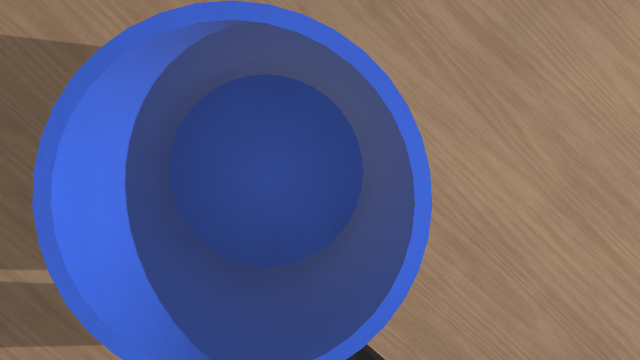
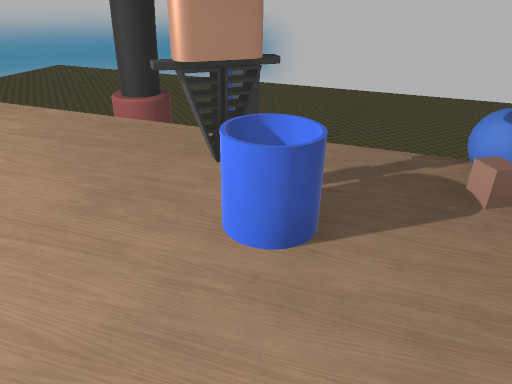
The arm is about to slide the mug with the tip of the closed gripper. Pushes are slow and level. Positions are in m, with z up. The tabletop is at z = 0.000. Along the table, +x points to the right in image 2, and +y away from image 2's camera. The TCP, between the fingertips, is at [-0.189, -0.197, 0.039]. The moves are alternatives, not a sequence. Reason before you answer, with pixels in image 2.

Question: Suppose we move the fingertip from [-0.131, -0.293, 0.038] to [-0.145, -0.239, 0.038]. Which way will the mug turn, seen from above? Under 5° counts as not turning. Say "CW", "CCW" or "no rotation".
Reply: Center of mass: [269, 181]
Path: [299, 218] to [274, 181]
Looking along the push, its line passes 0.001 m right of the center of mass.
That leaves almost no lever to turn it.
Answer: no rotation

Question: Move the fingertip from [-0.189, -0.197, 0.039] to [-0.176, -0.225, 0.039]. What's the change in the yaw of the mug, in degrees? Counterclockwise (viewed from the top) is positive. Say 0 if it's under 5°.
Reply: Center of mass: [269, 181]
Path: [220, 158] to [234, 172]
Looking along the push, its line passes 0.024 m right of the center of mass.
Pushing on the right turns it counterclockwise.
Answer: 7
